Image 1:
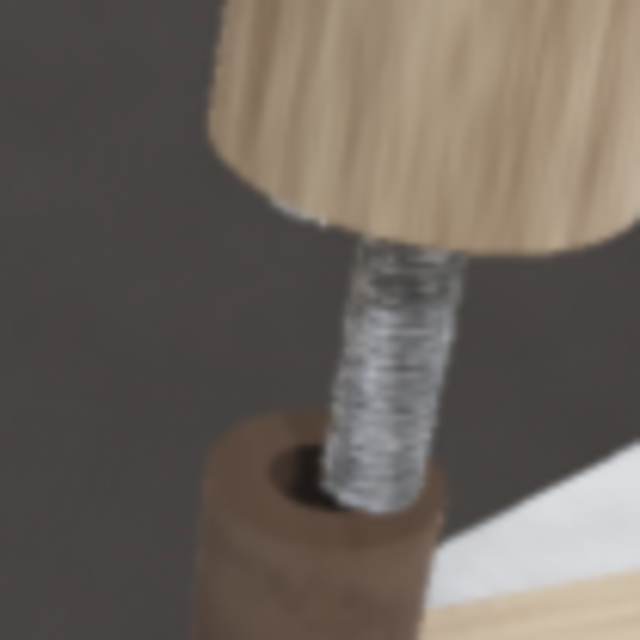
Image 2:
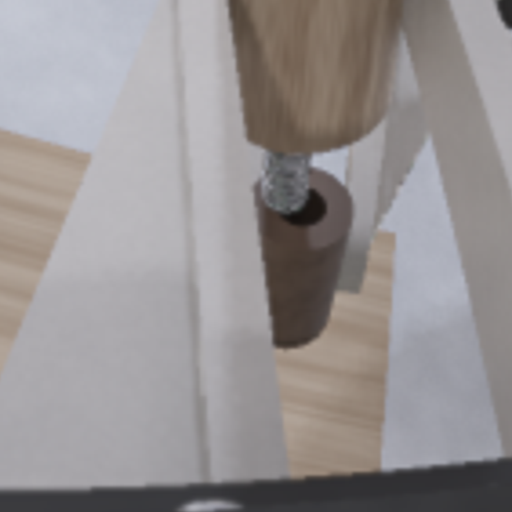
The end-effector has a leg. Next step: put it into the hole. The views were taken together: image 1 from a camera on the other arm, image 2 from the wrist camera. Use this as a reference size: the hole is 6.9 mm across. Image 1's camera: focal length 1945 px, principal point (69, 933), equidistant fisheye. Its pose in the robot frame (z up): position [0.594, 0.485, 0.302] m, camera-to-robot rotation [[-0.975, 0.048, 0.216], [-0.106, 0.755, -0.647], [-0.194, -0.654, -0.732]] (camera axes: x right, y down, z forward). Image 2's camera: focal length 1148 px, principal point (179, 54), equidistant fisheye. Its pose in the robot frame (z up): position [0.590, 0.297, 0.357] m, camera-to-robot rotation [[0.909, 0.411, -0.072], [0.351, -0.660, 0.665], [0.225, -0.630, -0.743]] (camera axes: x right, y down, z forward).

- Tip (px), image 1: (370, 483)
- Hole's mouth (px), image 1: (326, 476)
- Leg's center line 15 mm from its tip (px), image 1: (409, 267)
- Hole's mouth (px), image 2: (301, 205)
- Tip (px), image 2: (284, 196)
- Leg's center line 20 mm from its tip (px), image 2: (295, 95)
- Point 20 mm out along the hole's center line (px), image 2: (318, 105)
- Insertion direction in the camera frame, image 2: [-0.02, 0.70, 0.71]
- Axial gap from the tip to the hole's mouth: 0 mm
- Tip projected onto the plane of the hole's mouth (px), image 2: (284, 197)
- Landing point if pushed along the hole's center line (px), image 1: (370, 486)
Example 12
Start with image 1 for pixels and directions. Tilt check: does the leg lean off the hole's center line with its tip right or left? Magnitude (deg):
1 degree left
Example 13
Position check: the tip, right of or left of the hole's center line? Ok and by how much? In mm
3 mm right
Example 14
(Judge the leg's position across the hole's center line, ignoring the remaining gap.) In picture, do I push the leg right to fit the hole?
No
